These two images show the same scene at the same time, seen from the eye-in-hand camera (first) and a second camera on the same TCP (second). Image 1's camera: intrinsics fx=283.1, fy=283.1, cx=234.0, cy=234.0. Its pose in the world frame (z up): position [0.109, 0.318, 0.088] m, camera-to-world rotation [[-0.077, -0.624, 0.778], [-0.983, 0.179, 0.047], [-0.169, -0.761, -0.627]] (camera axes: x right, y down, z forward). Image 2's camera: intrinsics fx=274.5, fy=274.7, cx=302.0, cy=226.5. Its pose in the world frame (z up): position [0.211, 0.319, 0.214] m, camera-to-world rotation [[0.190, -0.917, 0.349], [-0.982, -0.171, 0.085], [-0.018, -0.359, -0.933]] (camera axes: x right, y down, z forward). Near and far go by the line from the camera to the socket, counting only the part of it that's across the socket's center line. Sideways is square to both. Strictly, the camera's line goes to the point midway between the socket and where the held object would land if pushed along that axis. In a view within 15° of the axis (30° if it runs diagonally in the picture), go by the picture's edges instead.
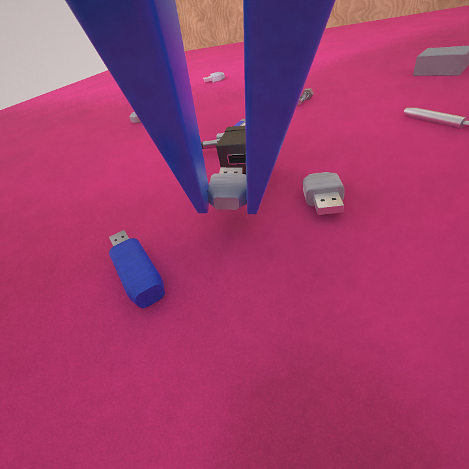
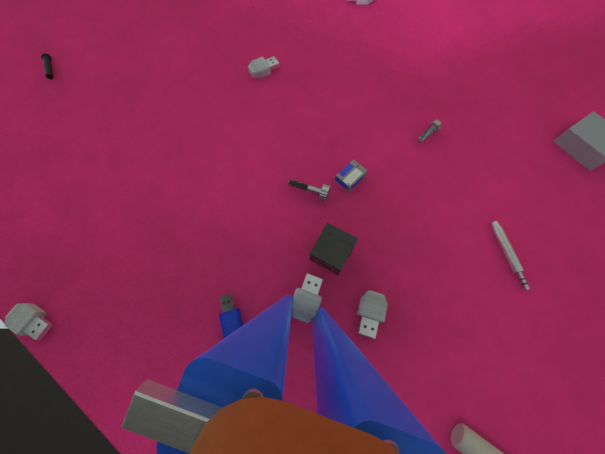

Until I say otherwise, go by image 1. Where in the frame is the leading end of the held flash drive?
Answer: (231, 171)

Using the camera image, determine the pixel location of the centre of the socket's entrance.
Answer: (239, 159)

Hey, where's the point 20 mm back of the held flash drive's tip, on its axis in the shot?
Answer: (228, 190)

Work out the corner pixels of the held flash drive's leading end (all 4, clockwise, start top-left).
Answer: (220, 167), (242, 167), (242, 175), (220, 174)

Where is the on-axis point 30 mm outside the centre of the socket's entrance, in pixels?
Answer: (224, 187)

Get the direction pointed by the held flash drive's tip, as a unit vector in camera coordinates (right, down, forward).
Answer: [0.07, -0.64, 0.76]

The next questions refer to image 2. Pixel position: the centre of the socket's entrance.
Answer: (324, 265)

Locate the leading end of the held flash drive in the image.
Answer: (314, 276)

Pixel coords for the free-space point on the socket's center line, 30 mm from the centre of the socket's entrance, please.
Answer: (303, 302)

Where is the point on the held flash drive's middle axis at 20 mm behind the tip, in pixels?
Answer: (305, 303)

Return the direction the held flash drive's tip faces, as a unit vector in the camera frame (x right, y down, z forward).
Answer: [0.33, -0.88, 0.33]

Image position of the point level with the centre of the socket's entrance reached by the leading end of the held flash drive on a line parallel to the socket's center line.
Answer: (321, 264)

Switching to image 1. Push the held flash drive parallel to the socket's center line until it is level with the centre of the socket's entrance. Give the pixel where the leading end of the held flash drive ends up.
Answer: (236, 162)

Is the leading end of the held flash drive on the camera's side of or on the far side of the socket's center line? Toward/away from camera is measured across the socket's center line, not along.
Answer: far side

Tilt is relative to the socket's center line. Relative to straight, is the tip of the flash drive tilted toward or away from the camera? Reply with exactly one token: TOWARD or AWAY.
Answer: AWAY

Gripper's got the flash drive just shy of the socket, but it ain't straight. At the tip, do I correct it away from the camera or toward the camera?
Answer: Toward

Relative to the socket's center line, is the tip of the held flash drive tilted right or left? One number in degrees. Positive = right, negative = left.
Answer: -8

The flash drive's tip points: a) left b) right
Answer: a

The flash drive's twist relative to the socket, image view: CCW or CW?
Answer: CW

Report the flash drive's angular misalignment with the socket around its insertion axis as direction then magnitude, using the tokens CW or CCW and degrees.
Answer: CW 8

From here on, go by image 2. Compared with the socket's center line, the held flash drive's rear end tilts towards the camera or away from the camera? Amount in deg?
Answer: 1° towards
